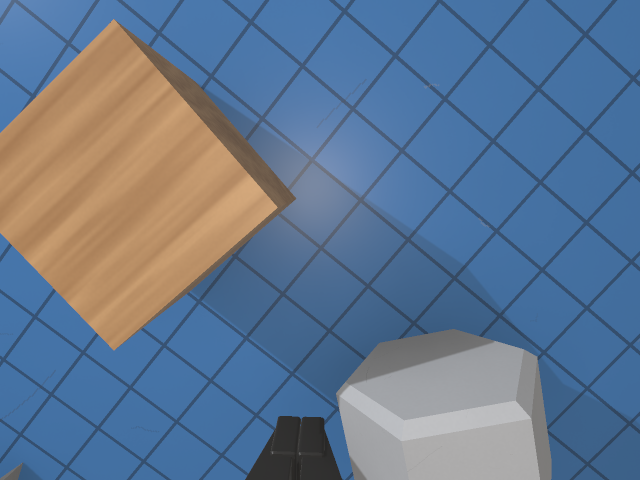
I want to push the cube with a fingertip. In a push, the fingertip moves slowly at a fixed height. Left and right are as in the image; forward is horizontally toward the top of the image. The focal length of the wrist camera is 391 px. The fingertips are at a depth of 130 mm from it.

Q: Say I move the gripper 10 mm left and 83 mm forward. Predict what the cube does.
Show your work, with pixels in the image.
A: The push goes from (300, 433) to (266, 180).
In the image, it goes mostly up.
The center of mass is at (162, 192). Projected to the push's height, it's at (175, 191).
The push's line passes right of the center of mass.
Pushing up, right of the center of mass, turns it counterclockwise.
Answer: It slides, and turns counterclockwise by about 30° (seen from above).
